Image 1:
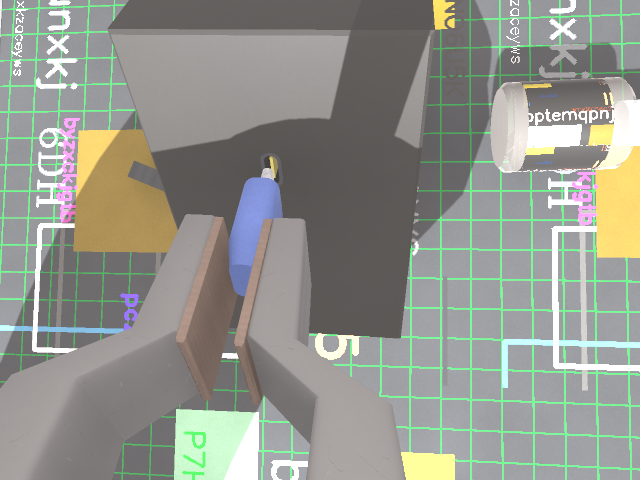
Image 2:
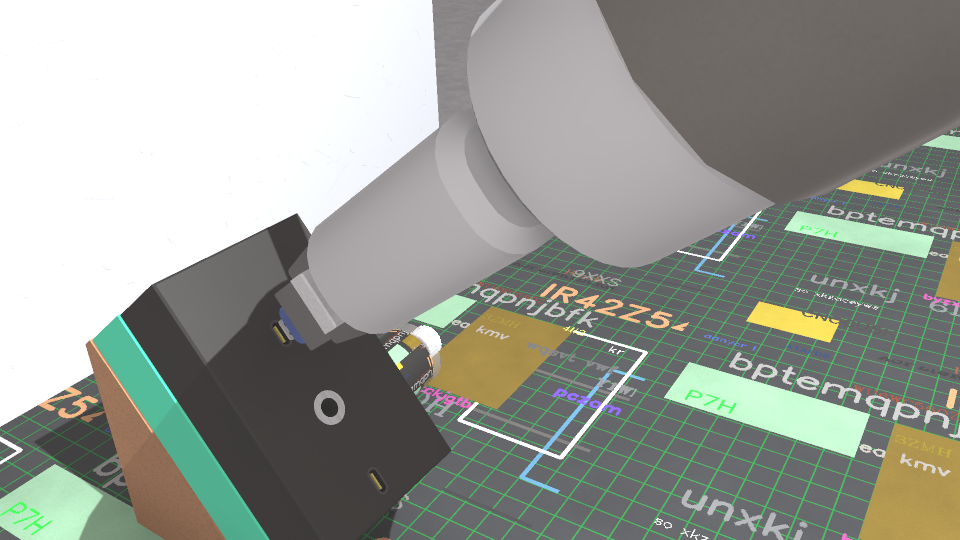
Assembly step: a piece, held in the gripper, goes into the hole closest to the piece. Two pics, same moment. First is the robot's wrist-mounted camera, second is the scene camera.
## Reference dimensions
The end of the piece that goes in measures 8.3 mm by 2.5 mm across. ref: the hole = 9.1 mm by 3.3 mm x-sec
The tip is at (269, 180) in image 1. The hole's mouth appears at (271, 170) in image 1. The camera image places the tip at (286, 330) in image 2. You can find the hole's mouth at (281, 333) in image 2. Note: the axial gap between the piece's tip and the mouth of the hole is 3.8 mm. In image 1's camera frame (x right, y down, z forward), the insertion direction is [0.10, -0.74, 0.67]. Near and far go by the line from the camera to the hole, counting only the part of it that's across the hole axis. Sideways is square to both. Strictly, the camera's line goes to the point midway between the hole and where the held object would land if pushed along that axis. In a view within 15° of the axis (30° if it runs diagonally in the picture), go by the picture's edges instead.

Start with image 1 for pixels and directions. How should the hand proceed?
It's lined up and straight, so slide it straight in.
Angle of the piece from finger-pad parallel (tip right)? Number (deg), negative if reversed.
-0.4
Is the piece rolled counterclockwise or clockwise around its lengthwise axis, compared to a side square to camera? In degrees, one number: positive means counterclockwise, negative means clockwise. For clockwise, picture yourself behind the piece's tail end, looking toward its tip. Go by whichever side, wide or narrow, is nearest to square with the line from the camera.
+16.7
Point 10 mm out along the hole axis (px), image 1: (265, 197)
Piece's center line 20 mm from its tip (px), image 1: (255, 240)
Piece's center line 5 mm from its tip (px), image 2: (292, 325)
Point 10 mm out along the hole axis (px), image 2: (294, 324)
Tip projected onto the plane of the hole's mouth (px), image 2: (281, 333)
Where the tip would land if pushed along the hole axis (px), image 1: (271, 170)
